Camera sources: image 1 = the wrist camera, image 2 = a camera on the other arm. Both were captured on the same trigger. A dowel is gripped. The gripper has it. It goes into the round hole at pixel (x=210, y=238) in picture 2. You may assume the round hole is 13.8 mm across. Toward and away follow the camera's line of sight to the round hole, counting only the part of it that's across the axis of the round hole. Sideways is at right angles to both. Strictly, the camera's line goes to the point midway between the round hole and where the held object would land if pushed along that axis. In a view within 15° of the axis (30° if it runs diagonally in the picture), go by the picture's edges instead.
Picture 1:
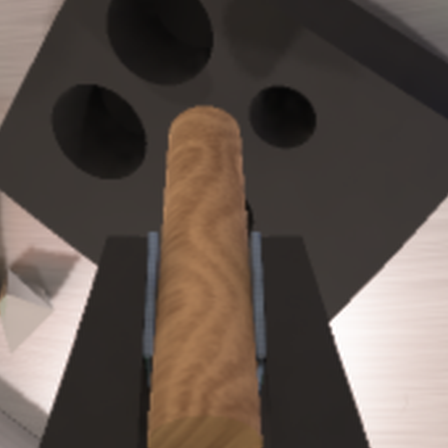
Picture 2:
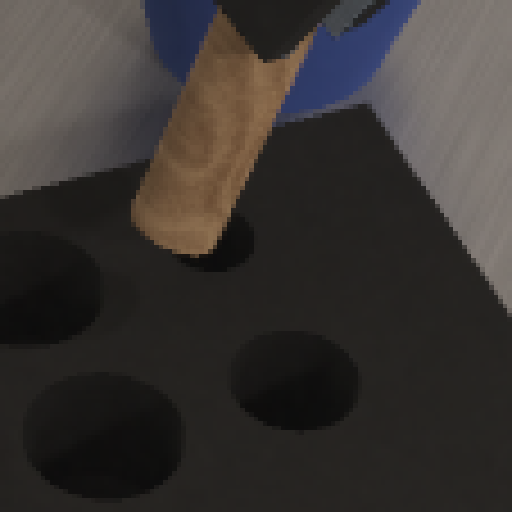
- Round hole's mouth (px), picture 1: (282, 117)
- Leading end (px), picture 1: (204, 135)
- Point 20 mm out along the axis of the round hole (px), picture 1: (250, 164)
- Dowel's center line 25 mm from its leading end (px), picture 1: (204, 219)
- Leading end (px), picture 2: (173, 226)
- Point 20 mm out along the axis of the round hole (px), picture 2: (224, 136)
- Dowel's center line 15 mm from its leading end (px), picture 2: (213, 137)
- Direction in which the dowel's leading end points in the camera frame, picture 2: [-0.33, 0.66, 0.68]
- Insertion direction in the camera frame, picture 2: [-0.03, 0.52, 0.86]
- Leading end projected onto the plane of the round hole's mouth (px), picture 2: (166, 283)
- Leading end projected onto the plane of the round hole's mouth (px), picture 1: (225, 111)
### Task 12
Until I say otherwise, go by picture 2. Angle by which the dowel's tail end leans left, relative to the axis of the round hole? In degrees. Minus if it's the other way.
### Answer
-16
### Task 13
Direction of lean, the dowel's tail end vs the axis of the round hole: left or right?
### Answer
Right
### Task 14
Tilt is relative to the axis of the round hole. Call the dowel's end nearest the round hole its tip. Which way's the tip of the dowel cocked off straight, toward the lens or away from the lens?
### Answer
Toward
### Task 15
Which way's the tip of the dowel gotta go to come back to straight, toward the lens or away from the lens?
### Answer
Away
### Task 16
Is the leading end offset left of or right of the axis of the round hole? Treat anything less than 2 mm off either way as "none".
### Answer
Left
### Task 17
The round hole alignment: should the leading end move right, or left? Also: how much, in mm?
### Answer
5.7 mm right
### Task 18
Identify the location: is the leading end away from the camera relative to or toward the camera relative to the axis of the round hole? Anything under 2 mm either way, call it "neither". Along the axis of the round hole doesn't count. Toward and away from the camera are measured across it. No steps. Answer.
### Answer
Toward
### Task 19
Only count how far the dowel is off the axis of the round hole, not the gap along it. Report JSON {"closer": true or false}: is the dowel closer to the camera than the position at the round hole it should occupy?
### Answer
{"closer": true}
